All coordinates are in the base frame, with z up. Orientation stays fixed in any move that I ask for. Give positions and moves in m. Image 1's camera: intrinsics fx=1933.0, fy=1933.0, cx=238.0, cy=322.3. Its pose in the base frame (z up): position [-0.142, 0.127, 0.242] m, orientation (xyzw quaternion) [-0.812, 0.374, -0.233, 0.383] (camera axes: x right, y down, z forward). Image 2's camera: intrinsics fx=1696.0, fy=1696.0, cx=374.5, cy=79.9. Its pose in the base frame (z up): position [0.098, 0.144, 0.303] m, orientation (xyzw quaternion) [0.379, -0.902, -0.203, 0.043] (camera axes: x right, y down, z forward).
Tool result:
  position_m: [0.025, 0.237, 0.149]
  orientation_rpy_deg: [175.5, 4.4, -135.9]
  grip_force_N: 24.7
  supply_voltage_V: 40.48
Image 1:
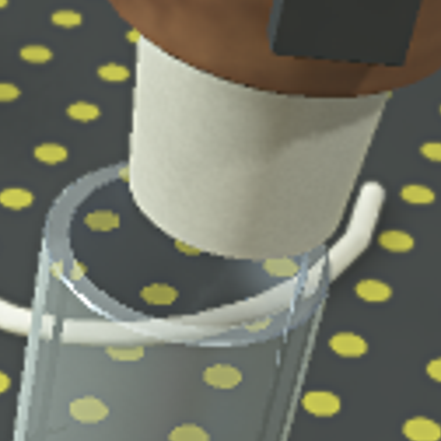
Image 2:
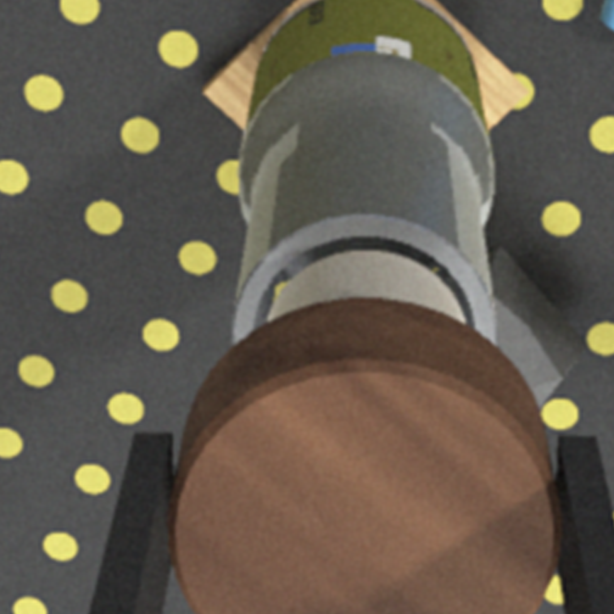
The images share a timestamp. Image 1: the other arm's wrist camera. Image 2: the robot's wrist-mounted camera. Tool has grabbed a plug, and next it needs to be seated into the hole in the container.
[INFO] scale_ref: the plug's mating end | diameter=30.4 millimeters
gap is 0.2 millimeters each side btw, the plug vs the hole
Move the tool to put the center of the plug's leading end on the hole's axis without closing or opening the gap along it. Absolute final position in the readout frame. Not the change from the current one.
[0.022, 0.240, 0.149]
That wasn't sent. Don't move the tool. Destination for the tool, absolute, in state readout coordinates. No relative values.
[0.025, 0.237, 0.149]
